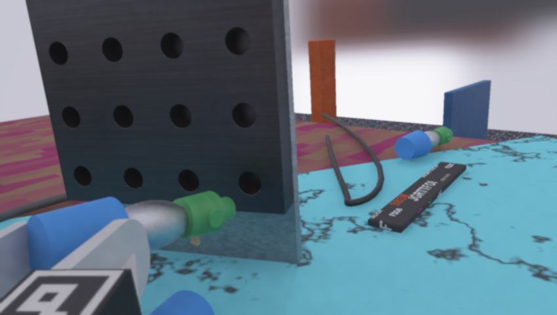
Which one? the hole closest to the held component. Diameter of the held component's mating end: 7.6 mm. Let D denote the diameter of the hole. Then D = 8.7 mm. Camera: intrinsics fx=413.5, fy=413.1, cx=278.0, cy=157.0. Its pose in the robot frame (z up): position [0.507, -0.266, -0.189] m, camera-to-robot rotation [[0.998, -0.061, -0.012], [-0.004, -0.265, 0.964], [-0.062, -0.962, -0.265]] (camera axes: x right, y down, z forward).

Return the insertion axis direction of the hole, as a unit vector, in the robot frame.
[0.30, 0.95, 0.00]
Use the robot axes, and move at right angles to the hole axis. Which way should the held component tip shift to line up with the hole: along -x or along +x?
+x
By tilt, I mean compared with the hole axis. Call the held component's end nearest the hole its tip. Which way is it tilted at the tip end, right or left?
right
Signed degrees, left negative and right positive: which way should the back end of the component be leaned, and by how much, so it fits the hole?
+24°
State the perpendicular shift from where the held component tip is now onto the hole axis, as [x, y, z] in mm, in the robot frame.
[2.6, -0.8, 4.0]
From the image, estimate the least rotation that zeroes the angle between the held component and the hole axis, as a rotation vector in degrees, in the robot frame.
[10, -3, 23]
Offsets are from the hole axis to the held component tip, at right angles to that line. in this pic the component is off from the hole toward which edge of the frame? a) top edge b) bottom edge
b
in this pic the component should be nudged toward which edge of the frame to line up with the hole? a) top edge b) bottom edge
a
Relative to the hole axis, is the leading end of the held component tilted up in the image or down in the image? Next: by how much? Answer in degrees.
down, 8 deg
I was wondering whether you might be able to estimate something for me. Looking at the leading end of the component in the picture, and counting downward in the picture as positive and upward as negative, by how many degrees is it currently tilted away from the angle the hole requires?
+8°
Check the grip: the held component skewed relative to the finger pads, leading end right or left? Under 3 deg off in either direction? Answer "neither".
right
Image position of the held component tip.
(227, 208)
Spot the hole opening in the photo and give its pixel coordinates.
(249, 183)
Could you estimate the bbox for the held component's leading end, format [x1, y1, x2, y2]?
[220, 196, 235, 219]
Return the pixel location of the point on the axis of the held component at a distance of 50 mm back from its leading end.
(70, 242)
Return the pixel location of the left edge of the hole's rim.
(238, 182)
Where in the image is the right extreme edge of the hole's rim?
(260, 184)
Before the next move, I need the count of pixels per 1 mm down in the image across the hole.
2.7
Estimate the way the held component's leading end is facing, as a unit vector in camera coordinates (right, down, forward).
[0.65, -0.07, 0.75]
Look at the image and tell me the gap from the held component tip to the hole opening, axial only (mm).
13.6 mm
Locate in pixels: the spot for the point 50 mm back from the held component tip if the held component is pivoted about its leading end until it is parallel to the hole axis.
(134, 296)
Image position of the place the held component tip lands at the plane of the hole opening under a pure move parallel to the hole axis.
(243, 193)
